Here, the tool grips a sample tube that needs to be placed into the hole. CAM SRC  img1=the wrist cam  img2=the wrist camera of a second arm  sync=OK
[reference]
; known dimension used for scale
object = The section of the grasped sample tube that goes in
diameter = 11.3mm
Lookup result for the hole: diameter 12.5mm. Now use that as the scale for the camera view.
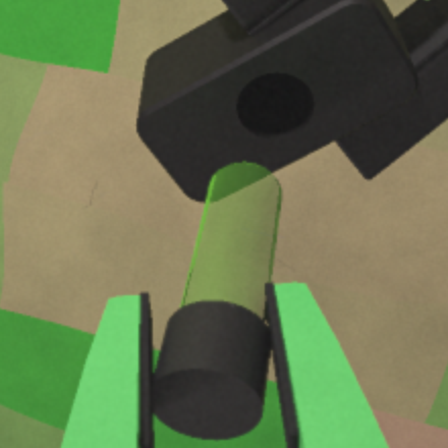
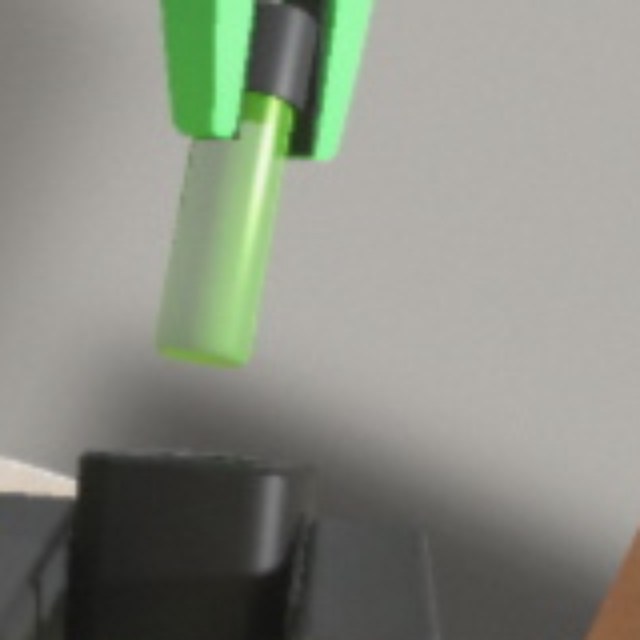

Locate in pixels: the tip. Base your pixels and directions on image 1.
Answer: [246, 188]

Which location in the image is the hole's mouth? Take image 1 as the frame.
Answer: [275, 106]

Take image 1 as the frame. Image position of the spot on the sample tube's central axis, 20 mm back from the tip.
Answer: [230, 275]

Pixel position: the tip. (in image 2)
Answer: [199, 358]

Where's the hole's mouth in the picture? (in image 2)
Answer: [215, 457]

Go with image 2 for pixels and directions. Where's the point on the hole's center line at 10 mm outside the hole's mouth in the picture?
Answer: [224, 369]

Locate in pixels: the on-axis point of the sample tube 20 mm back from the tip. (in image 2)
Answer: [229, 196]

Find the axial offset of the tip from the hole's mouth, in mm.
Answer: 11.3

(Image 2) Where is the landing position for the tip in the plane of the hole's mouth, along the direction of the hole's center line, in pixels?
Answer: [190, 453]

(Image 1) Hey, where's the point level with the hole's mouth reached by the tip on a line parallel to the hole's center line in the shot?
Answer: [244, 148]

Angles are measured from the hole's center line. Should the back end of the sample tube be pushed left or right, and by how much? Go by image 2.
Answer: Left, 4°

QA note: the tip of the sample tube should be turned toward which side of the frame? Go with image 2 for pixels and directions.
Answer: Right

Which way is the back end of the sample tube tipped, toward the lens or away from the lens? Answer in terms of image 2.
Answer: Away from the lens

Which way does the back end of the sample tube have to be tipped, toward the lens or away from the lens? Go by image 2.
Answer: Toward the lens

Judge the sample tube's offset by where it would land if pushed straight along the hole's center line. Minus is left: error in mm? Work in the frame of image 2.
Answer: -2.9 mm

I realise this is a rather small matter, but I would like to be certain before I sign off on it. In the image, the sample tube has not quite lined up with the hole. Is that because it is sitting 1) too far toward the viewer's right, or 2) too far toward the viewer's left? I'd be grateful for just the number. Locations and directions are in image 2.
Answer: 2

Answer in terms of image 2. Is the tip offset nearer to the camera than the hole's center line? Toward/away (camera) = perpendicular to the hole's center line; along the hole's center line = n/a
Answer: no

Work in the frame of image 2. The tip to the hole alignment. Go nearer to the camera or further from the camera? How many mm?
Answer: 8.9 mm nearer

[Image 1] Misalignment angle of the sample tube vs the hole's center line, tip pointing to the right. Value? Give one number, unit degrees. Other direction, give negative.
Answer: 8
